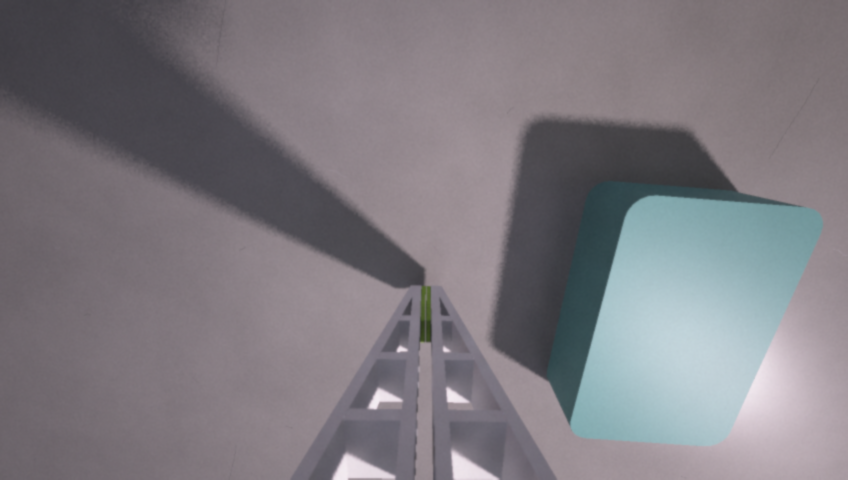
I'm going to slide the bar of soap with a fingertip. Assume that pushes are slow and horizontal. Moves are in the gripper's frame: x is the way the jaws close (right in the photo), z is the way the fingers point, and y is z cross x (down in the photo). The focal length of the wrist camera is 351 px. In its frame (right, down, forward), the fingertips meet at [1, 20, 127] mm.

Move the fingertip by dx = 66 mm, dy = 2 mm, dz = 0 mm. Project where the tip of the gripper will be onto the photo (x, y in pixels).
[607, 303]

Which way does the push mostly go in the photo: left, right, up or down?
right

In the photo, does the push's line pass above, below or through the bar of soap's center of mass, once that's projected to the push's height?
Through it

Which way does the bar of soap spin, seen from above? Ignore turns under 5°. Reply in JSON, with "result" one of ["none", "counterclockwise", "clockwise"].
{"result": "none"}
